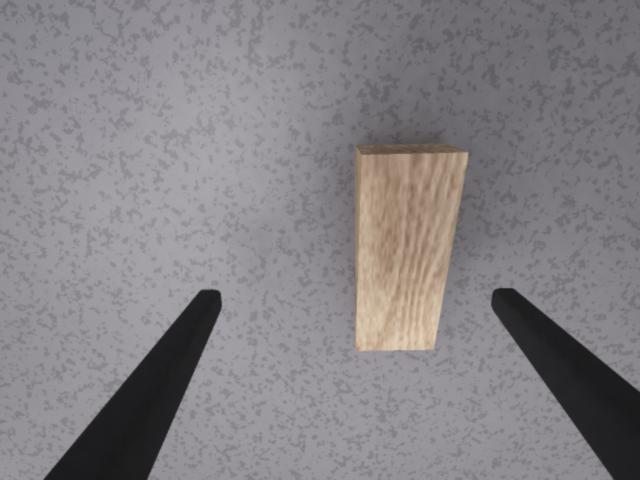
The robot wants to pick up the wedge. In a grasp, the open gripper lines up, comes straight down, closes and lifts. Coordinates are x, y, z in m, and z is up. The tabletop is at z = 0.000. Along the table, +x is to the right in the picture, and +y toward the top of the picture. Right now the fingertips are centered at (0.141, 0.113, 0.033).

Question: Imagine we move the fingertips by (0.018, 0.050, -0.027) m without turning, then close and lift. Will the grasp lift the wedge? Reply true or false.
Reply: false
